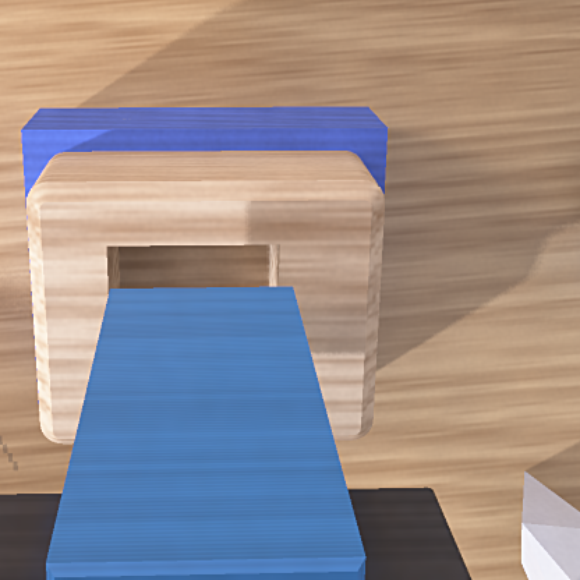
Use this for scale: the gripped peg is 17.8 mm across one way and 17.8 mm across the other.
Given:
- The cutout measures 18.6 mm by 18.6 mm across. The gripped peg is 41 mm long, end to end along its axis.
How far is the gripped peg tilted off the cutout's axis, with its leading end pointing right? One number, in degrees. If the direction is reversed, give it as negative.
0
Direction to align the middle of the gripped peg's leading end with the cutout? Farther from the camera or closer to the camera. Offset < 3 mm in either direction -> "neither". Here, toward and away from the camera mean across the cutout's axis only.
neither
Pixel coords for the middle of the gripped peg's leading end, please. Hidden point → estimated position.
[202, 367]
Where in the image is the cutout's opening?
[193, 324]
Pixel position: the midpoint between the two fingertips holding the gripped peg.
[205, 539]
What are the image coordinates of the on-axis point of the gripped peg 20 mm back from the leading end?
[204, 483]
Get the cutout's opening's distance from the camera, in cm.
10.2 cm
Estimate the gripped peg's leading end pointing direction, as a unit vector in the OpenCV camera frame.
[-0.02, -0.29, 0.96]
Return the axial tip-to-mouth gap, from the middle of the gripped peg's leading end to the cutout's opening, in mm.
9.4
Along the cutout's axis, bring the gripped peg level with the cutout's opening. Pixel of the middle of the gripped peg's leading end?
[202, 328]
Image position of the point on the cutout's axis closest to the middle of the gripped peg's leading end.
[193, 363]
